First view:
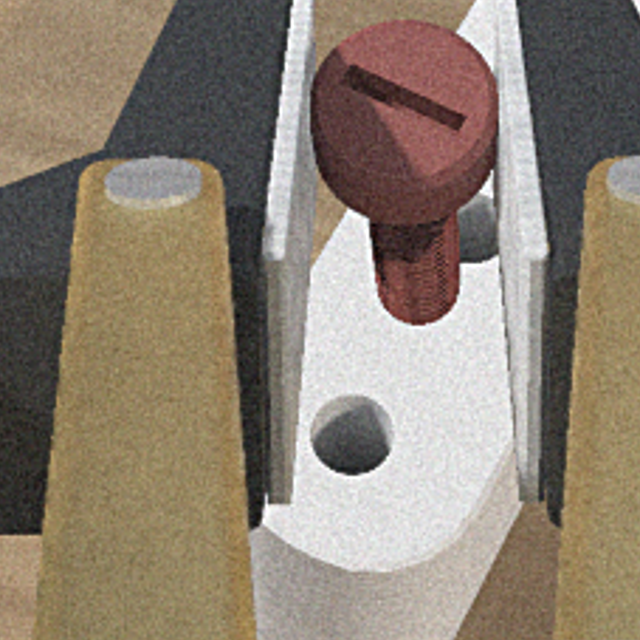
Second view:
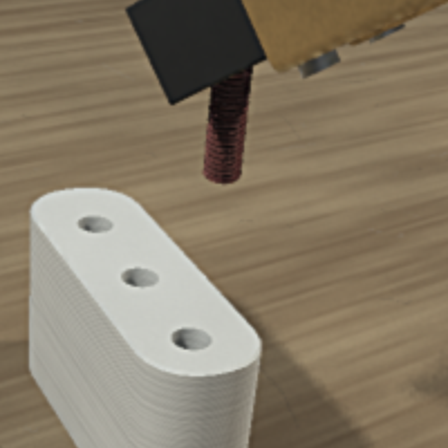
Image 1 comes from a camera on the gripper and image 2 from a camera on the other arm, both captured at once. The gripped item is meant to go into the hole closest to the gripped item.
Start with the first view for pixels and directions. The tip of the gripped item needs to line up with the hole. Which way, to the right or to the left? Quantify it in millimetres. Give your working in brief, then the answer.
Tip at (418, 287), hole at (352, 434)
Gap along the axis ≈ 27.7 mm
Pushed straight in, it lands at (401, 434)
Its miss has a component of 48.5 px to the right
Scale that way ≈ 12.47 px/mm
Offset = 48.5 / 12.47 = 3.9 mm
Answer: left, 3.9 mm
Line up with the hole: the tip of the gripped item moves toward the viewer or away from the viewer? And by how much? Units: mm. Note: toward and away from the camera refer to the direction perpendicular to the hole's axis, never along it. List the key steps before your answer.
The first view: tip at (418, 287), hole at (352, 434)
The second view: tip at (221, 175), hole at (191, 338)
Let g be the gap along the axis, d the offset away from the first view's camera, and s the offset to the right in the first view
s ≈ 3.9 mm
In the first view it looks 10.2 mm out along the axis: 0.36 g + 0.93 d - 0.03 s = 10.2
In the second view it looks 25.2 mm out along the axis: 0.85 g + 0.33 d + 0.42 s = 25.2
Solving: g = 27.6 mm, d = 0.4 mm
Answer: toward, 0.4 mm
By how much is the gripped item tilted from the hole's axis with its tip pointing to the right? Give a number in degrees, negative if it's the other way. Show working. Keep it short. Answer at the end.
Tip at (418, 287)
20 mm back along its center line: (408, 164)
If it were straight, that would be at (435, 151)
The difference has a component of 25.5 px to the left
At about 15.98 px/mm, that's 25.5 / 15.98 = 1.6 mm
Its rear end leans asin(1.6 / 20) = 5° that way, so its tip points to the right
Answer: 5
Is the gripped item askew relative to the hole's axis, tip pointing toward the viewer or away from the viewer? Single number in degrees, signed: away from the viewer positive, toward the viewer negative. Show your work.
Tip at (418, 287)
20 mm back along its center line: (408, 164)
If it were straight, that would be at (435, 151)
The difference has a component of 15.0 px toward the viewer
At about 14.28 px/mm, that's 15.0 / 14.28 = 1.1 mm
Its rear end leans asin(1.1 / 20) = 3° that way, so its tip points away from the viewer
Answer: 3
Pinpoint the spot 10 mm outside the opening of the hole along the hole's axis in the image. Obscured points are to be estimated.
(355, 385)
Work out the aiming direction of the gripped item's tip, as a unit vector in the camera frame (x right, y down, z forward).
[0.02, 0.54, 0.84]
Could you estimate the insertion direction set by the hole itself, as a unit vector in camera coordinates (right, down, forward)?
[-0.06, 0.58, 0.82]
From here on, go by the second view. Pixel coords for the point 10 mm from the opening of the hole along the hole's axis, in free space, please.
(196, 285)
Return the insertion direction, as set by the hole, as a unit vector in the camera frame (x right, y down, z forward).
[-0.11, 0.81, 0.58]
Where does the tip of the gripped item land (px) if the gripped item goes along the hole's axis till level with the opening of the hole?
(205, 329)
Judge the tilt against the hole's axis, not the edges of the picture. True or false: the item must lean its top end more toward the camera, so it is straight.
False
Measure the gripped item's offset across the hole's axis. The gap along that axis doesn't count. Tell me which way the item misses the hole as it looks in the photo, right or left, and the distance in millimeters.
Right, 2.1 millimeters
